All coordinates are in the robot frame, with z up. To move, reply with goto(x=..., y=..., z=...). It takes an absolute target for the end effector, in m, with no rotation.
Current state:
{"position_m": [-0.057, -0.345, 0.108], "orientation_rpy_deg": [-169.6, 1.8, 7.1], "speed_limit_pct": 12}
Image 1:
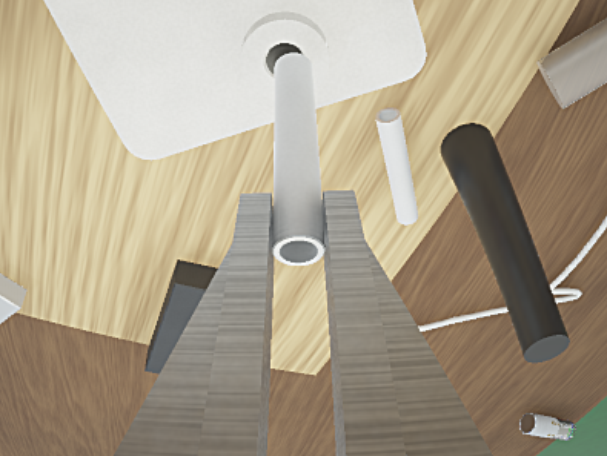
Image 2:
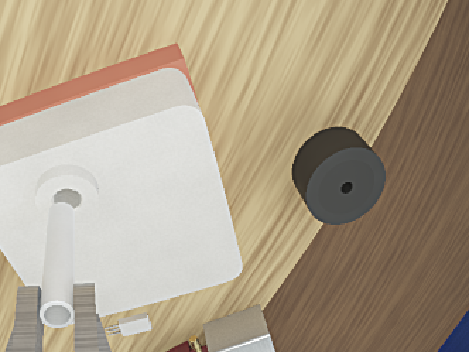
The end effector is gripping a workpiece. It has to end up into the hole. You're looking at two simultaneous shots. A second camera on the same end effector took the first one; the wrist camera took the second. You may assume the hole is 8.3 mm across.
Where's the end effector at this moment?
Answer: [-0.057, -0.345, 0.108]
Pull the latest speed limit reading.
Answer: 12%
